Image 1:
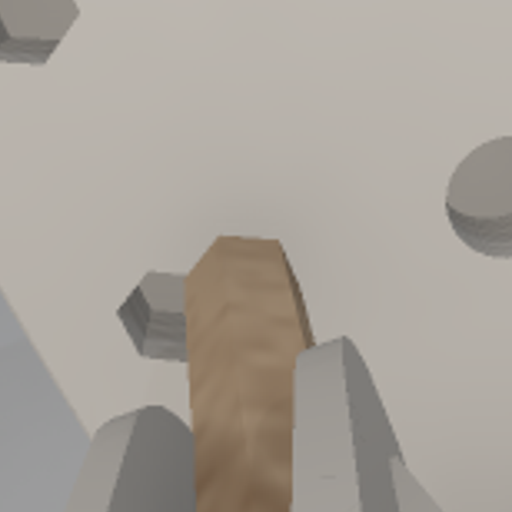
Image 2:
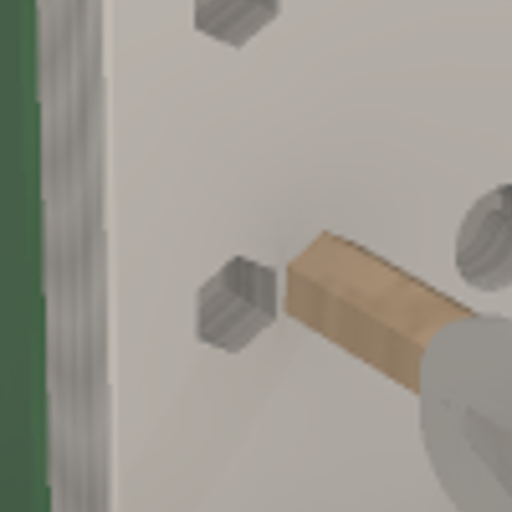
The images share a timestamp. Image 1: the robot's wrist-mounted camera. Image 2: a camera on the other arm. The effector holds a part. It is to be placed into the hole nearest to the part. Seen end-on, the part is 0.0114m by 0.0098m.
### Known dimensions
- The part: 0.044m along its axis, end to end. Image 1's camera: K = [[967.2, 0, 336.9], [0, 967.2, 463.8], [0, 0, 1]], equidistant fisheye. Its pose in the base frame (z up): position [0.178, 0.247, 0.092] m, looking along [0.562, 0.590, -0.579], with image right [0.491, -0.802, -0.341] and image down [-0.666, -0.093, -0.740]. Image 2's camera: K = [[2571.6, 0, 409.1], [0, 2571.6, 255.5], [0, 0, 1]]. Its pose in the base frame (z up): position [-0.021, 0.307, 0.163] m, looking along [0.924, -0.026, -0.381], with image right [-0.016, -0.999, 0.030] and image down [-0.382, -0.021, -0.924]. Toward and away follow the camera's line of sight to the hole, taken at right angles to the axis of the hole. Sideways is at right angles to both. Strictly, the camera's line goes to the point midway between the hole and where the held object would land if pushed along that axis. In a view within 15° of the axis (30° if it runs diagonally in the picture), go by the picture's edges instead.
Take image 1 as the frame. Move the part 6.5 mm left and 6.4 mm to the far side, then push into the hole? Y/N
No. Swing the part's rear end 6° left, pivoting on its tip. Then make that move, and slide it straight in.
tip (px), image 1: (242, 283)
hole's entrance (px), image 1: (172, 318)
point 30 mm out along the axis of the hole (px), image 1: (141, 504)
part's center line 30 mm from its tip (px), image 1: (274, 481)
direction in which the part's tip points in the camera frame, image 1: [-0.16, -0.62, 0.77]
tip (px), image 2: (321, 278)
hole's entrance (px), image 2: (236, 304)
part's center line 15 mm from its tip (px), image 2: (411, 331)
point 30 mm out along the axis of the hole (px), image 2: (400, 407)
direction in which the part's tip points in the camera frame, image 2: [-0.65, -0.37, 0.67]
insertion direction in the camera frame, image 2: [-0.59, -0.32, 0.74]
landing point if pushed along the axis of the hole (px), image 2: (305, 268)
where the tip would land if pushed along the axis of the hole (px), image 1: (243, 269)
